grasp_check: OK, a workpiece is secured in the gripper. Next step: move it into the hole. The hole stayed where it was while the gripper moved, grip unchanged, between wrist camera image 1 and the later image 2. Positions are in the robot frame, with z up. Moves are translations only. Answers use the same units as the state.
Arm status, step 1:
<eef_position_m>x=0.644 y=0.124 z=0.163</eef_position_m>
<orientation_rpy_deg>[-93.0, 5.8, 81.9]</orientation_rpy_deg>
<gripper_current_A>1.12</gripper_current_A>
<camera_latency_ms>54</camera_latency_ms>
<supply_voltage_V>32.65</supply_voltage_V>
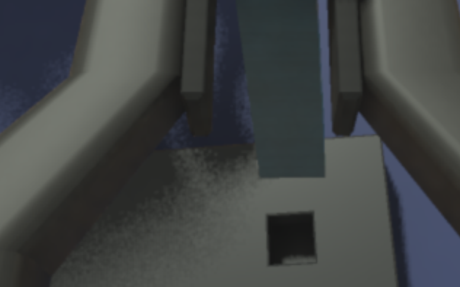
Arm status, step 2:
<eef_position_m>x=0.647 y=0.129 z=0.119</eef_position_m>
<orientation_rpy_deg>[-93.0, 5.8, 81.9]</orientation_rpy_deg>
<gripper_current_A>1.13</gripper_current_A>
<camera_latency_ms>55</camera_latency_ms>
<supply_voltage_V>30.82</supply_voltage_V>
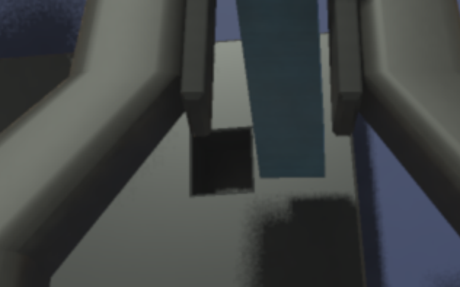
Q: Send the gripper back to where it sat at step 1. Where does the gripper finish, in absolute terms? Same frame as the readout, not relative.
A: x=0.644 y=0.124 z=0.163

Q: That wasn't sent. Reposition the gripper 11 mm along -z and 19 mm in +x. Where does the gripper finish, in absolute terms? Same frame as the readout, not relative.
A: x=0.666 y=0.129 z=0.108
